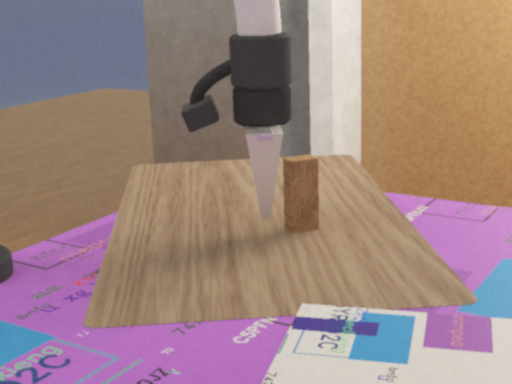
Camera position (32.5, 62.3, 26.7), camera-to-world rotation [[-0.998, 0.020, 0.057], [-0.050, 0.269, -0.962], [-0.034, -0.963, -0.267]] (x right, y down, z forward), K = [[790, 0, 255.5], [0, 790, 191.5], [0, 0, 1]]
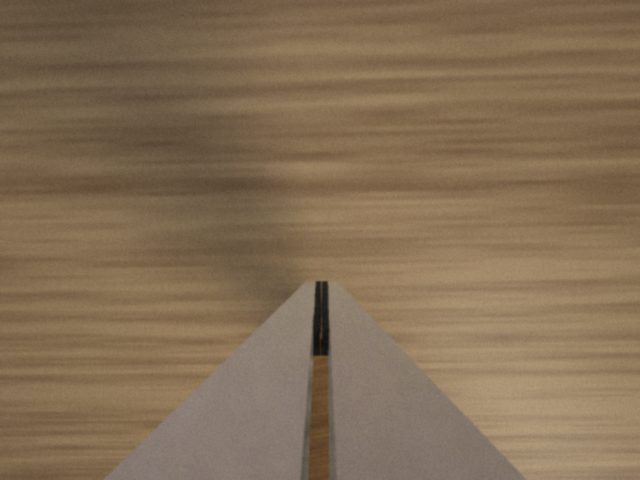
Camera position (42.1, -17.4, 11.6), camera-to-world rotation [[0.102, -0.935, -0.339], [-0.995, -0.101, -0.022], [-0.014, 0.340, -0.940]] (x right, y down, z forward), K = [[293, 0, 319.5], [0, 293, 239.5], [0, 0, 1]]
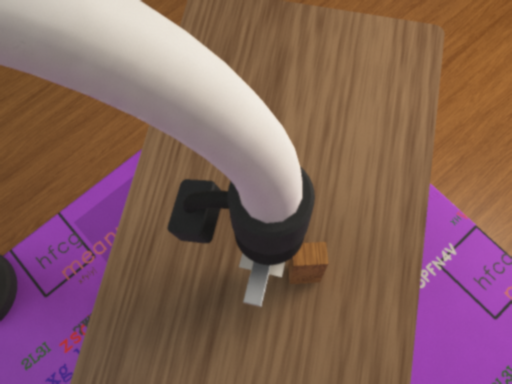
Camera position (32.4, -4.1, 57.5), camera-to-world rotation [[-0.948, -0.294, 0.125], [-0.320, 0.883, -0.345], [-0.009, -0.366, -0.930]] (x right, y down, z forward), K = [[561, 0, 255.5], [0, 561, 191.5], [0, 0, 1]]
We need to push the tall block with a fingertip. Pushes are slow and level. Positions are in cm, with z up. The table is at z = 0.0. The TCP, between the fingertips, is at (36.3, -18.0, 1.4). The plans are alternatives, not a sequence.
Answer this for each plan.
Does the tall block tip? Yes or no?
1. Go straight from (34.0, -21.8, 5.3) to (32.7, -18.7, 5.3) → Yes
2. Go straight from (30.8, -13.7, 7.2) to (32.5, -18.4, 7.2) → Yes
